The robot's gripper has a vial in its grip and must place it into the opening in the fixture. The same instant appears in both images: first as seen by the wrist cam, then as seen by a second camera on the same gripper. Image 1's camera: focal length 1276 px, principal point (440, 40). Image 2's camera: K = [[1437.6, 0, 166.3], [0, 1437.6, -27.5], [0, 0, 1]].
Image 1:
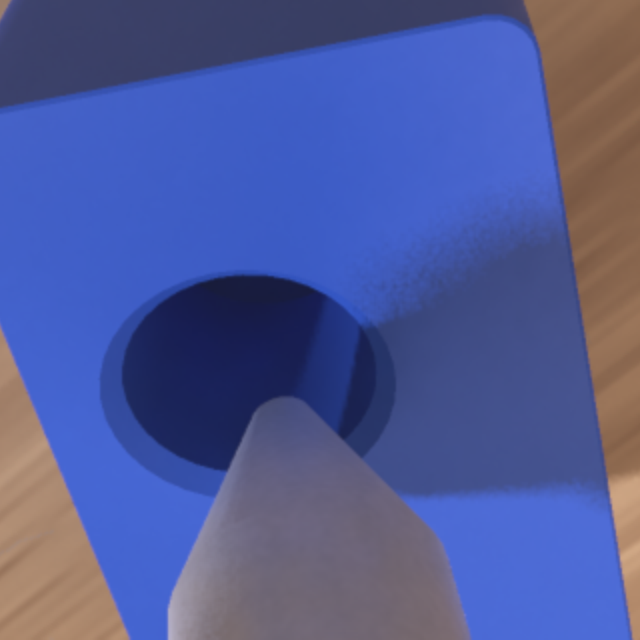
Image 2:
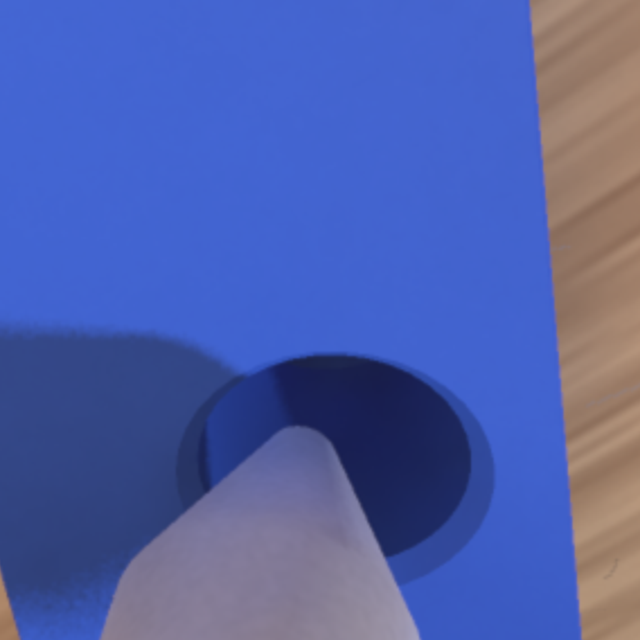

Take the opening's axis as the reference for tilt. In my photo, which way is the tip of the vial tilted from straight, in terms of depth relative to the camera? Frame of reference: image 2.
Away from the camera

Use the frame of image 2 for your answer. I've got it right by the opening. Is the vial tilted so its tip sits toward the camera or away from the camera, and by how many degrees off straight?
Tip away from the camera, 3°

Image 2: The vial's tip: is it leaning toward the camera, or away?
away

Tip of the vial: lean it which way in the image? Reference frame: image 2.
Left

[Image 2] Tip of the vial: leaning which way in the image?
Right

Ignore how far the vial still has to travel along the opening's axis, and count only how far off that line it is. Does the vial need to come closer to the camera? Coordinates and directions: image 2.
No.

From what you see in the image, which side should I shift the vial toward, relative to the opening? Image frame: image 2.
The right

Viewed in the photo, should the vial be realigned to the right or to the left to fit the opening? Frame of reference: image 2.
Right

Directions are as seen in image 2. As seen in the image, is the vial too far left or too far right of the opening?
Too far left
